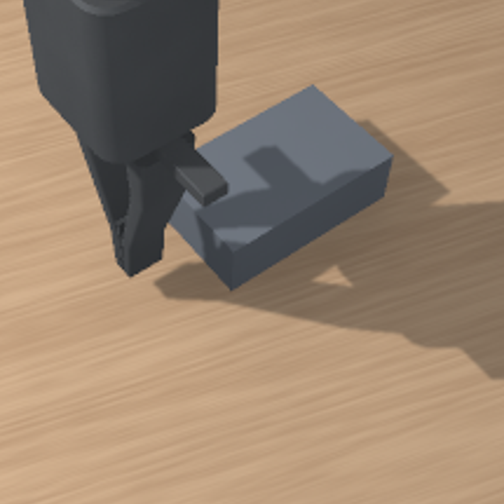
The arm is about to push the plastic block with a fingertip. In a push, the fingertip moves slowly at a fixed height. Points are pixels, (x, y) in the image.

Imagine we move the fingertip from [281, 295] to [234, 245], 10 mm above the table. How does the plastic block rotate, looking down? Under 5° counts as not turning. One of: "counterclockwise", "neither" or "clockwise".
clockwise
